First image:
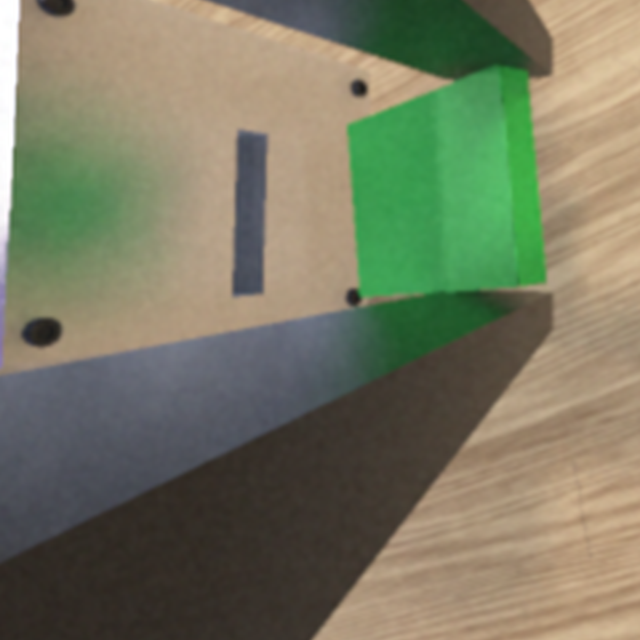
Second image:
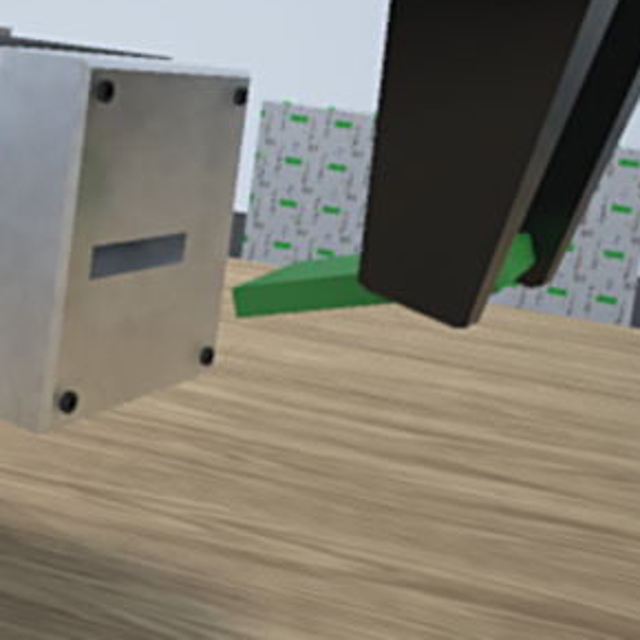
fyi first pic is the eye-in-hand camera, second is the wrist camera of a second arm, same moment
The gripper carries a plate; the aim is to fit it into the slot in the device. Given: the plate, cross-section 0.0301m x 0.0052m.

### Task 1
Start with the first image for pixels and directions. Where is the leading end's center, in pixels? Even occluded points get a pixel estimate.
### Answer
(366, 210)

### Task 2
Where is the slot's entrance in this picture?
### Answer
(250, 213)

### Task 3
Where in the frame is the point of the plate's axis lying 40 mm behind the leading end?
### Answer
(513, 177)

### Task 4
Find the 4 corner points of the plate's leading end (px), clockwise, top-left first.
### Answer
(345, 124), (374, 127), (387, 293), (359, 297)

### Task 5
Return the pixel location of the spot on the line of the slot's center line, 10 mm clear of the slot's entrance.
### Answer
(290, 212)

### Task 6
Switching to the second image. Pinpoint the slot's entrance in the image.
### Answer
(140, 254)

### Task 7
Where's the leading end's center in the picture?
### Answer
(268, 287)

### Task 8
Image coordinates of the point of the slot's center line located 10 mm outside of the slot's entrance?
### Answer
(183, 266)

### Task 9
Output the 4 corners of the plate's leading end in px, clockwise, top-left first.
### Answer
(230, 287), (296, 261), (302, 288), (235, 318)

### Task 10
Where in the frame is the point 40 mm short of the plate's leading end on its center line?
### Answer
(500, 262)

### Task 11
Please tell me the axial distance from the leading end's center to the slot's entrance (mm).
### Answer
28.0 mm

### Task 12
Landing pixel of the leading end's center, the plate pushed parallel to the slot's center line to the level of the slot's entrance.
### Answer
(142, 252)

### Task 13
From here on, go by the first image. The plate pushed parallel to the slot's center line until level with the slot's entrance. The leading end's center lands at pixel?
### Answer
(248, 211)

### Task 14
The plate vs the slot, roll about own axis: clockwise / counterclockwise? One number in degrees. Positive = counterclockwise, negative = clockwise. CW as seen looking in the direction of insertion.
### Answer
2

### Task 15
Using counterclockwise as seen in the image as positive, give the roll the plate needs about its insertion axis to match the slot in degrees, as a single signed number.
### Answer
-2

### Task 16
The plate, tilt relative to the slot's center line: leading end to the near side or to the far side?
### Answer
Far side

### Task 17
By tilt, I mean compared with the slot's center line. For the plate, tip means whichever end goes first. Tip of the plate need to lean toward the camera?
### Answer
Yes

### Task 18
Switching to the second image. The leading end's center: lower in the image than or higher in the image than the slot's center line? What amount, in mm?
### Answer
Higher, 0.5 mm
